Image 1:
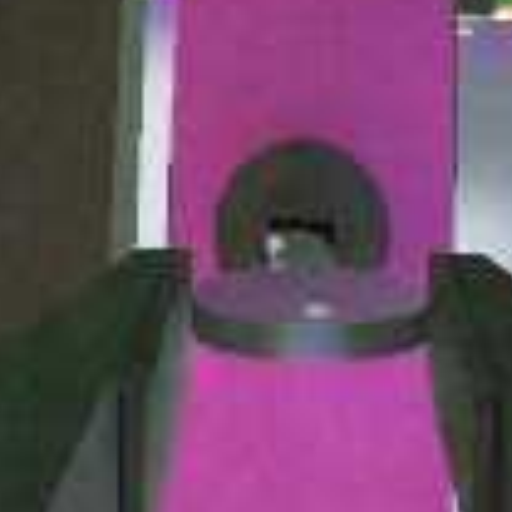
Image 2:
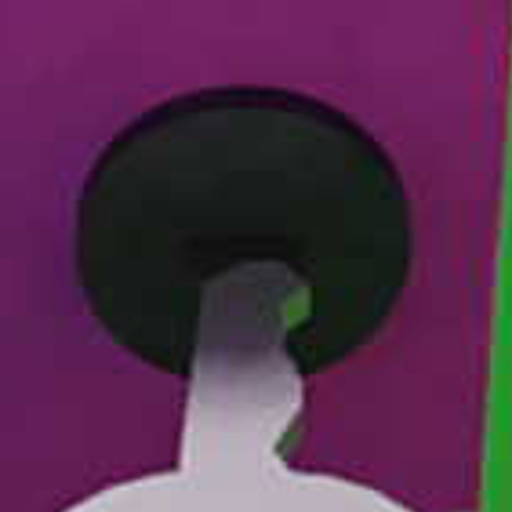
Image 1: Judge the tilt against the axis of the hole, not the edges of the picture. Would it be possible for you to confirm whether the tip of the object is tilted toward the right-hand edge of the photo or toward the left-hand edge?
It is tilted toward the left-hand edge.
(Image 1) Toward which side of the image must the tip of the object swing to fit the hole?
Right
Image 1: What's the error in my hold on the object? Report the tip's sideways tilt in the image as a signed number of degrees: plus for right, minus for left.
-4°
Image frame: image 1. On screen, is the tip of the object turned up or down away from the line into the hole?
up
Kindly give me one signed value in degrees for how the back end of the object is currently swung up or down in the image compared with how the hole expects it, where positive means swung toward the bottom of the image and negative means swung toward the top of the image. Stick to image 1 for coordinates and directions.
+4°
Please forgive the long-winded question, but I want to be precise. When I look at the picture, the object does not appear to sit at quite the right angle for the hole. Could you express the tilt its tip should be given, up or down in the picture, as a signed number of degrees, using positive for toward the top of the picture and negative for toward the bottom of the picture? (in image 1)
-4°
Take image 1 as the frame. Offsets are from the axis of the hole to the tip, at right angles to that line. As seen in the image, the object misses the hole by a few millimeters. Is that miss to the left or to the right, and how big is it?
To the left, 1.3 mm
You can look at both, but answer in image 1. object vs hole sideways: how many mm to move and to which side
1.3 mm, right
